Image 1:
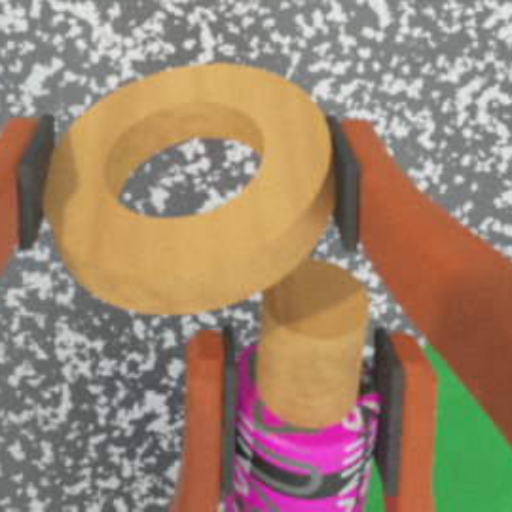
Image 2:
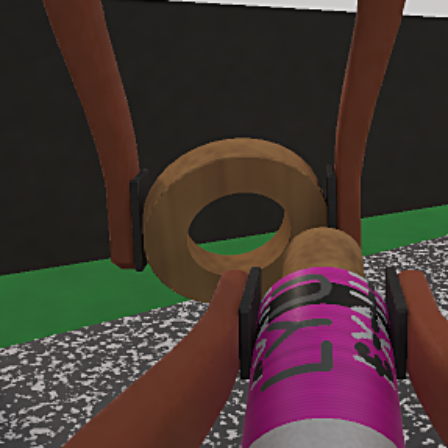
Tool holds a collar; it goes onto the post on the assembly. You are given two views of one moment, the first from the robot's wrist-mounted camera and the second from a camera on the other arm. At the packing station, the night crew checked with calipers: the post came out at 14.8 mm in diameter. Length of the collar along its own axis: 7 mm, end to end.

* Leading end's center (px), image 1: (194, 193)
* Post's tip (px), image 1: (315, 296)
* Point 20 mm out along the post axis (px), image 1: (328, 177)
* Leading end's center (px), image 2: (239, 235)
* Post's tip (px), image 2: (323, 261)
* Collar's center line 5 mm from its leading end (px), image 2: (236, 221)
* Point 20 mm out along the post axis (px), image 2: (323, 206)
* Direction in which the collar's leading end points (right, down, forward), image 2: [0.23, 0.50, -0.84]
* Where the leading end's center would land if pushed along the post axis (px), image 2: (231, 277)
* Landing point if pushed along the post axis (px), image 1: (190, 275)
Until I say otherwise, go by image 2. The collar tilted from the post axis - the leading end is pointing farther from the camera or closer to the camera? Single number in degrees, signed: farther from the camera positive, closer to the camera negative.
5
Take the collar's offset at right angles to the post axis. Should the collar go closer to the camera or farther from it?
Closer
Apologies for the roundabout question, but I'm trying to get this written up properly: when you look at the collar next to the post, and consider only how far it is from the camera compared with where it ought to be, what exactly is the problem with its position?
It's too far from the camera
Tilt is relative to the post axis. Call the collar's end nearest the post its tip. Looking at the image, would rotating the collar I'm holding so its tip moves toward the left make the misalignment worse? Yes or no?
No
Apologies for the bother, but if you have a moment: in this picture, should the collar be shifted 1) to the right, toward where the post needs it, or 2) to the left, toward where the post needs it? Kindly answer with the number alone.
1
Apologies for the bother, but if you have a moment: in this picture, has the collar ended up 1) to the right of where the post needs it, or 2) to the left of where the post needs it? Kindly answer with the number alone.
2
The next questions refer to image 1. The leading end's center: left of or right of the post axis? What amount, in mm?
Left, 17 mm
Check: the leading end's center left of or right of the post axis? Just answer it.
Left
